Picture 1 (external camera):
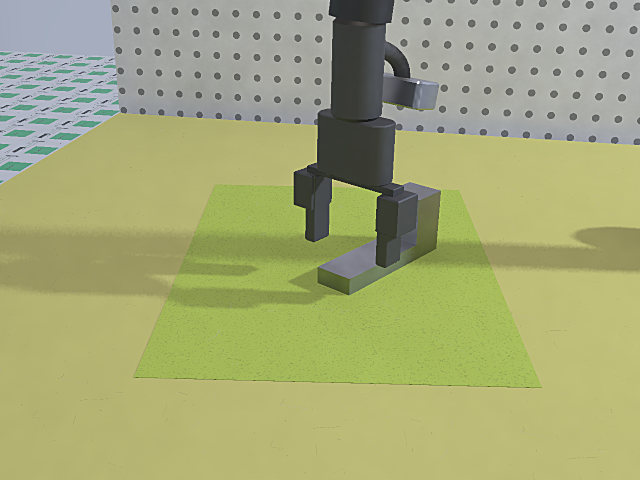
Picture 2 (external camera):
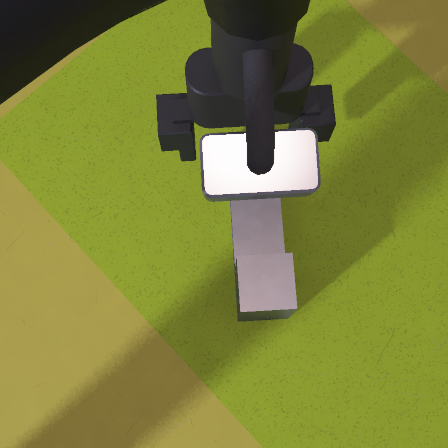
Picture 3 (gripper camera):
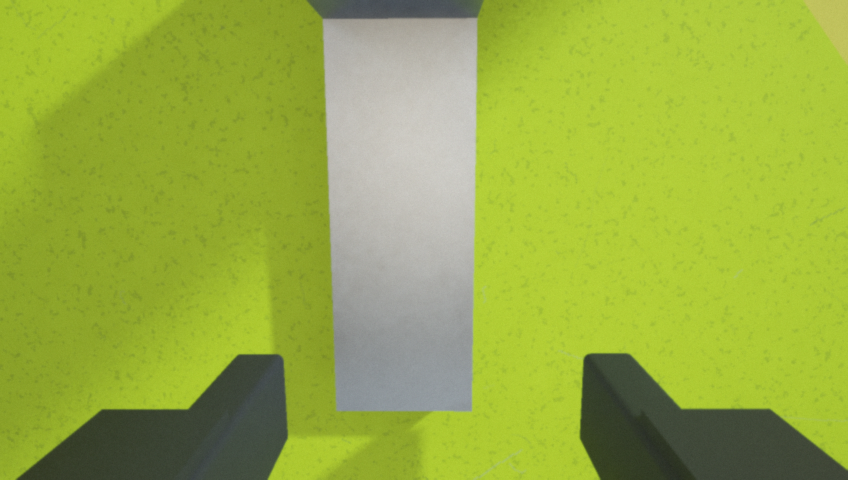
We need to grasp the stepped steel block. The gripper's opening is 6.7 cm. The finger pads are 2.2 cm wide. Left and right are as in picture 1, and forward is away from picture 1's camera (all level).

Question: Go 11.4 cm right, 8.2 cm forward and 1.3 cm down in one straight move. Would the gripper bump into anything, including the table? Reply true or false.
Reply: true
